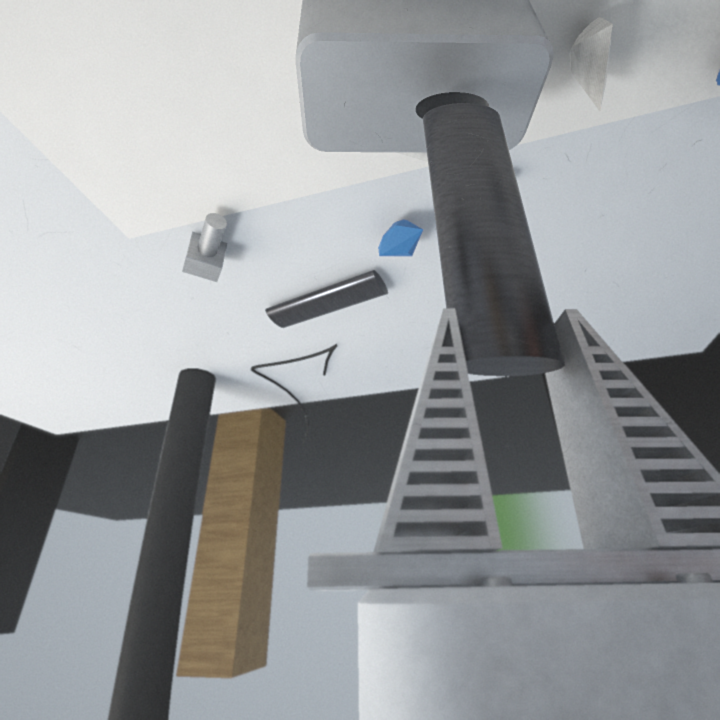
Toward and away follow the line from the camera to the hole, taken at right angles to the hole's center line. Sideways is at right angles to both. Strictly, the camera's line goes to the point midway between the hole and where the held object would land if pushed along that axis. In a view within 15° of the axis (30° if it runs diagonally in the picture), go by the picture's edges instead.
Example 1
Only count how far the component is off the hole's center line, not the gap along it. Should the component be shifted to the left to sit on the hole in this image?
Yes
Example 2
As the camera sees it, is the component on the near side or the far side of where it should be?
the near side
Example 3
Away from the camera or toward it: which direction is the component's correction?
Away from the camera.
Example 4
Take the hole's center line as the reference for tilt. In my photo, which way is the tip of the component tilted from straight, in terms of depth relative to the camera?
Toward the camera
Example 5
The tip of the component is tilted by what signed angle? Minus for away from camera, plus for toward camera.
+3°
